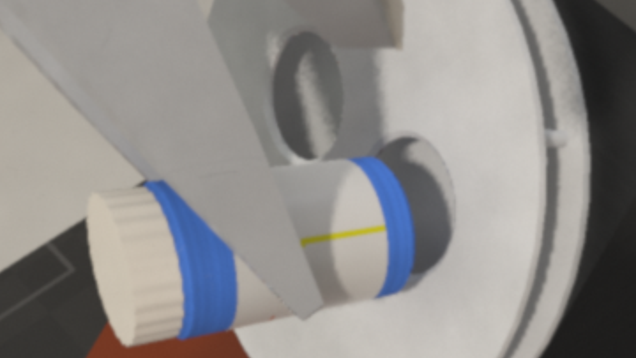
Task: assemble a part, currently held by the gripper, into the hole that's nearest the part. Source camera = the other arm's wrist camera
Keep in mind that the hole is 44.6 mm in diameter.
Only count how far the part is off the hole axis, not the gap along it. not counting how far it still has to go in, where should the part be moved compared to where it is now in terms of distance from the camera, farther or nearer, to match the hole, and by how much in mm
farther, 2.2 mm

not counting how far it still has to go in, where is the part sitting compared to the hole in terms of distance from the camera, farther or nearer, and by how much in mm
nearer, 2.2 mm

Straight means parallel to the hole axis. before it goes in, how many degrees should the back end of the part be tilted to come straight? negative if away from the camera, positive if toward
+12°

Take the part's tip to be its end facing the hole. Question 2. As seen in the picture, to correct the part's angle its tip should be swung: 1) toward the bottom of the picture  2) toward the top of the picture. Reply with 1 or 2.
1

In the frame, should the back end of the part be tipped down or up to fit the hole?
up

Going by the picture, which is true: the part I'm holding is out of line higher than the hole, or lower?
lower
